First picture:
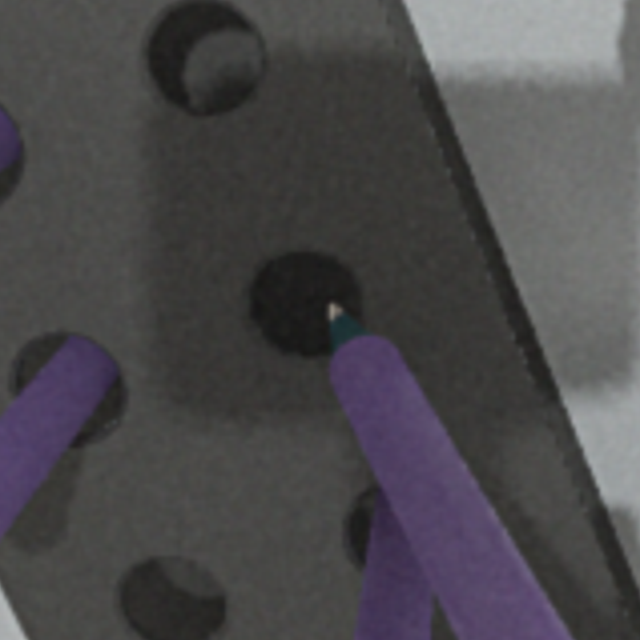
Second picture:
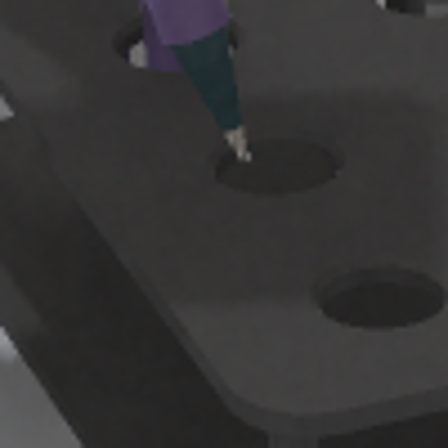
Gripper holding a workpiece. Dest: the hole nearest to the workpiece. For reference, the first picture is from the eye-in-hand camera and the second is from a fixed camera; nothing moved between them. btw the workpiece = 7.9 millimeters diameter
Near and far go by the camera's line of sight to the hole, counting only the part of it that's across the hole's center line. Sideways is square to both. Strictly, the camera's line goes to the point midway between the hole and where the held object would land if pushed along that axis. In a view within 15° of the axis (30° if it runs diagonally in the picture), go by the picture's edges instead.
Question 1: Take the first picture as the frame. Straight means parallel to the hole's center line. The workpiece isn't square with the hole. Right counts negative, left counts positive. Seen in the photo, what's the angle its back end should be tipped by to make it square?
20°
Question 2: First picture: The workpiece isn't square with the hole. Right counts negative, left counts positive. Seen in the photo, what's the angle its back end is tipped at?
-20°
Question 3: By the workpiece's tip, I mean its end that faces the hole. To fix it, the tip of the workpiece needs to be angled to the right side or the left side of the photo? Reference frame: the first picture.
It needs to be angled to the right side.
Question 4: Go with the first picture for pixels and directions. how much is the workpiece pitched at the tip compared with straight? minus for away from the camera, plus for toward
+3°
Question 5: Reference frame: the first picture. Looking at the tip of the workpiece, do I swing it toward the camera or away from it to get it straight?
Away
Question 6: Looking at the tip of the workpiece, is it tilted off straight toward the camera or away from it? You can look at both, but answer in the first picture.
Toward
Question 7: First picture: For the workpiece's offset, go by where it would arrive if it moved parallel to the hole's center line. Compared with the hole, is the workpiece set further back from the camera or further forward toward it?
Further forward
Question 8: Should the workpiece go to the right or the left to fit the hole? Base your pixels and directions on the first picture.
It should go to the left.
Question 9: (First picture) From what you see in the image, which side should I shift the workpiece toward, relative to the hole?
The left
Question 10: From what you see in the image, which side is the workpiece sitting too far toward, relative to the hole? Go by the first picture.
The right
